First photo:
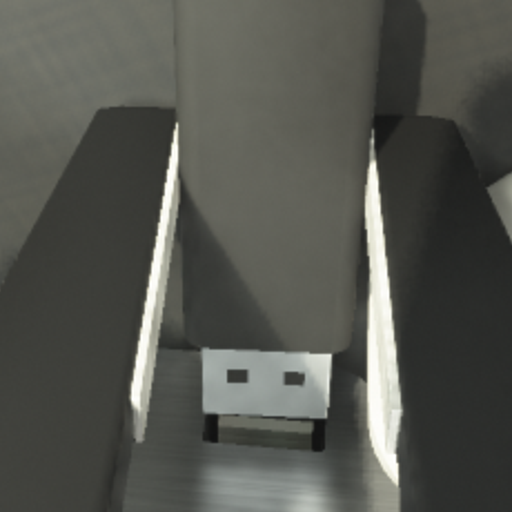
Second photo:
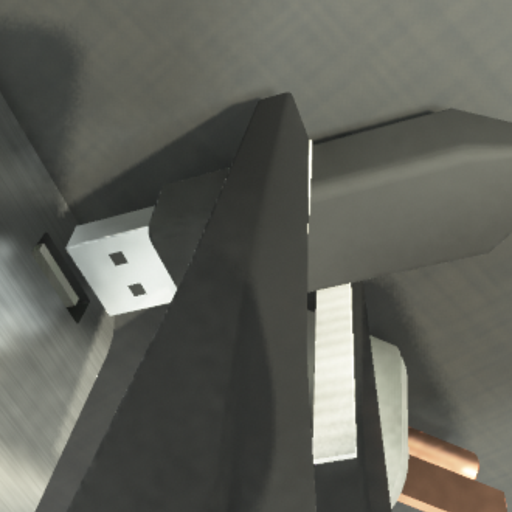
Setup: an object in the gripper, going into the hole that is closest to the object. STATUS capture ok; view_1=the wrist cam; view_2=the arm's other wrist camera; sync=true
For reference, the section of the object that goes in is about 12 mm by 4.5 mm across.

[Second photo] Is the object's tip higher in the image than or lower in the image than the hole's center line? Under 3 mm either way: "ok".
ok

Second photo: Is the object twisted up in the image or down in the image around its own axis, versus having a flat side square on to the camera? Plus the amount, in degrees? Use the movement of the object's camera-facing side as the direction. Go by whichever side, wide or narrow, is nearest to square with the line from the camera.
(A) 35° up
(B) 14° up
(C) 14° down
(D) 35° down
D
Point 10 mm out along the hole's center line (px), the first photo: (264, 363)
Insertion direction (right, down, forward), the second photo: [-0.93, 0.22, 0.29]
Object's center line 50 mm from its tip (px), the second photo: (488, 176)
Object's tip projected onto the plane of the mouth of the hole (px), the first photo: (265, 426)
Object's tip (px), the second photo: (92, 272)

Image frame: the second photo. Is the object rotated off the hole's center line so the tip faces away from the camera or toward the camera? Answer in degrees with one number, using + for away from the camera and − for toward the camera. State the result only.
-3

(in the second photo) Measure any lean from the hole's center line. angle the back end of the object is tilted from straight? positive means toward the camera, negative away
-3°
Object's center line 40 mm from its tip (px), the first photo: (276, 49)
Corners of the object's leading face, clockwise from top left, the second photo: (75, 225), (117, 293), (109, 317), (64, 248)
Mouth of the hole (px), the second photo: (62, 278)
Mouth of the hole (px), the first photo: (264, 426)
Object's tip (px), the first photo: (265, 398)
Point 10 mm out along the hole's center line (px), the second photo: (129, 263)
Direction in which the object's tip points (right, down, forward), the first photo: [0.00, 0.83, 0.56]
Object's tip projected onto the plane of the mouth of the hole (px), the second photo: (62, 278)

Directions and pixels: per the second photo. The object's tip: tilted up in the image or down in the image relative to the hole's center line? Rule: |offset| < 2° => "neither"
neither

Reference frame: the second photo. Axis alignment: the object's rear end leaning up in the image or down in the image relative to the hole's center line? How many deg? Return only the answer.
Up, 1°

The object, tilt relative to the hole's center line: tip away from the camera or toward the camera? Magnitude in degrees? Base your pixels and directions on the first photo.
Toward, 3°
